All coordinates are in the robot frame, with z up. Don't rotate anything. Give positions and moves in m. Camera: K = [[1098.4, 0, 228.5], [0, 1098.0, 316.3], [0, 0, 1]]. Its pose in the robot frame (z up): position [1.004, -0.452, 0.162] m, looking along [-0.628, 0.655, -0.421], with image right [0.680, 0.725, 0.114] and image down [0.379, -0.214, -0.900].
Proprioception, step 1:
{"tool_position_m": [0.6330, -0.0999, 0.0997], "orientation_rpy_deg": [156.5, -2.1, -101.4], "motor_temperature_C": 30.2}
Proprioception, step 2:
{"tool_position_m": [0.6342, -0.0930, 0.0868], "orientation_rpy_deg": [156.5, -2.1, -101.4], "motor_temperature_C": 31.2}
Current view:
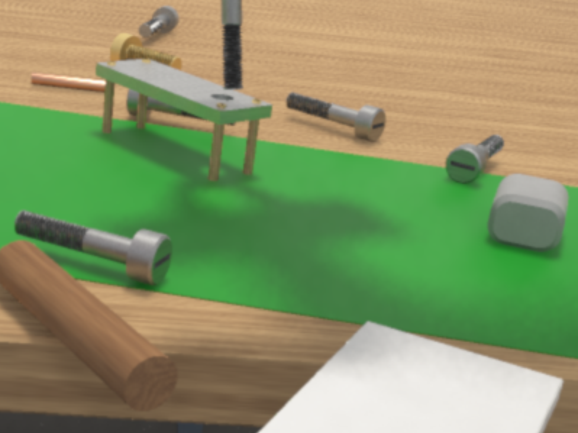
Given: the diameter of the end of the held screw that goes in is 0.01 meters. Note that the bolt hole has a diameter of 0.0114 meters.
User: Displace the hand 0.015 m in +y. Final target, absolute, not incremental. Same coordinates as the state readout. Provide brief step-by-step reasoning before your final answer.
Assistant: Now at [0.6342, -0.0930, 0.0868]
Move by [0.0000, 0.0150, 0.0000]
x: 0.6342 + 0.0000 = 0.6342
y: -0.0930 + 0.0150 = -0.0780
z: 0.0868 + 0.0000 = 0.0868
Final answer: [0.6342, -0.0780, 0.0868]
